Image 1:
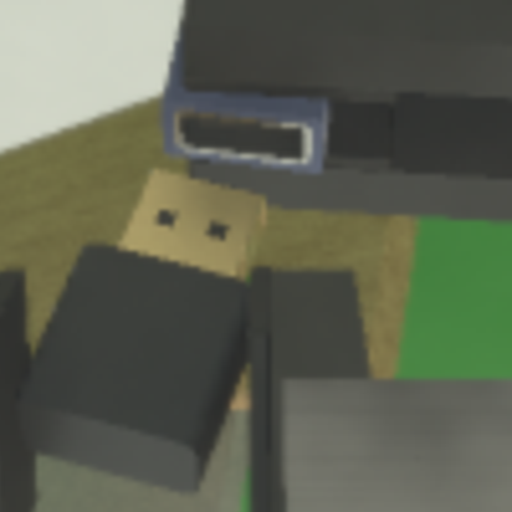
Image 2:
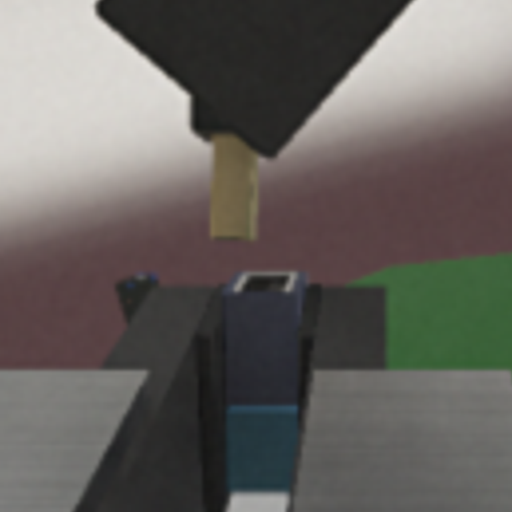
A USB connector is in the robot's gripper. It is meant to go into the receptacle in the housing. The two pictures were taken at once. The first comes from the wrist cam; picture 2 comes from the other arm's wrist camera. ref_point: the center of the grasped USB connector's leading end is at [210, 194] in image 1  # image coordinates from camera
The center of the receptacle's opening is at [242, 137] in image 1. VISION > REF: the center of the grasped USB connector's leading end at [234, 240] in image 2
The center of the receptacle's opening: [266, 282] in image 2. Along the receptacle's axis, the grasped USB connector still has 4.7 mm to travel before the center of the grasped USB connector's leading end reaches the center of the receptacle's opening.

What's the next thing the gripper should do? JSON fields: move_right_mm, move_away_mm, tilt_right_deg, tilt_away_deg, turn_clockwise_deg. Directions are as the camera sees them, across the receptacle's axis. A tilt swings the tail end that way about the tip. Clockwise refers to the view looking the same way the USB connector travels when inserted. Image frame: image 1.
{"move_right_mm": 2.0, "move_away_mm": -4.3, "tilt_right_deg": 9, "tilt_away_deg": 1, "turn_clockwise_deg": 1}
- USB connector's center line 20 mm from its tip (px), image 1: [145, 353]
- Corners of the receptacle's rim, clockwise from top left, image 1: [179, 113], [305, 129], [303, 160], [181, 145]
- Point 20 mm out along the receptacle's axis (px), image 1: [210, 303]
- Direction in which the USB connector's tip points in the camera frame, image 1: [0.29, -0.81, 0.52]
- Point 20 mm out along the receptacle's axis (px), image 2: [262, 110]
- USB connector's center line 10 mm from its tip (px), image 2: [235, 155]
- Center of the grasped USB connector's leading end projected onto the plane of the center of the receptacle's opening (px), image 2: [235, 278]
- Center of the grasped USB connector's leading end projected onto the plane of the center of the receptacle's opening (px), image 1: [217, 158]
